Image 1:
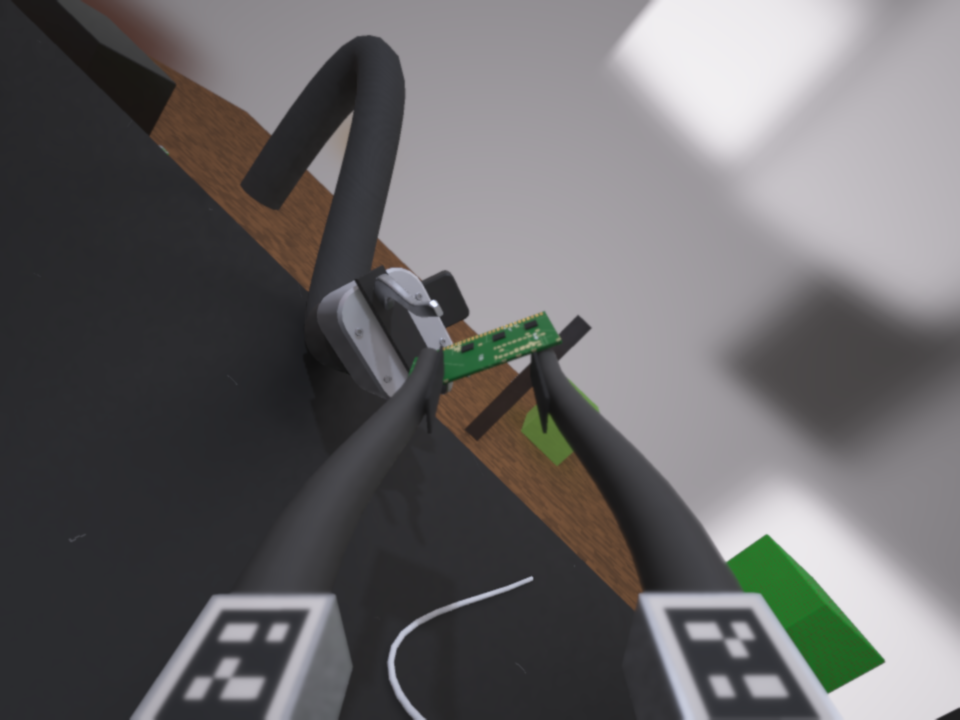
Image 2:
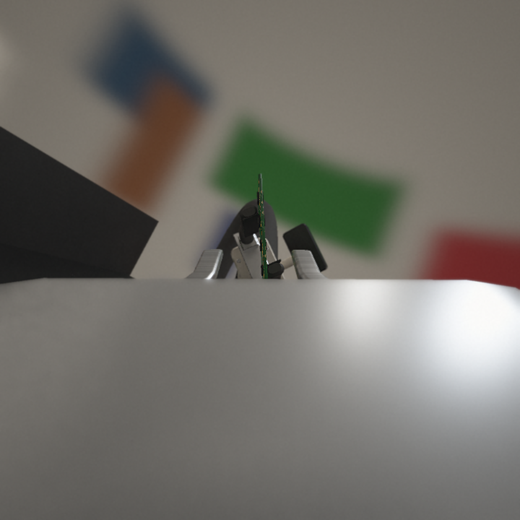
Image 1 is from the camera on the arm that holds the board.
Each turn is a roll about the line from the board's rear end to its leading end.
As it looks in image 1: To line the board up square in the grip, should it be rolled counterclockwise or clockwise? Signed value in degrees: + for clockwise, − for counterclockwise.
21

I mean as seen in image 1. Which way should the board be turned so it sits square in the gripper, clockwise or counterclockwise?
Clockwise

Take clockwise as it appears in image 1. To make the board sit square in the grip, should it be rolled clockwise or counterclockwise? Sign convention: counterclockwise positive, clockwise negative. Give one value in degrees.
-21

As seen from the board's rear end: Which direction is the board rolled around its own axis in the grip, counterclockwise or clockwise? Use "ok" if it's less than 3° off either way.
Counterclockwise

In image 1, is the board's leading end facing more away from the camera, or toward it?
Away
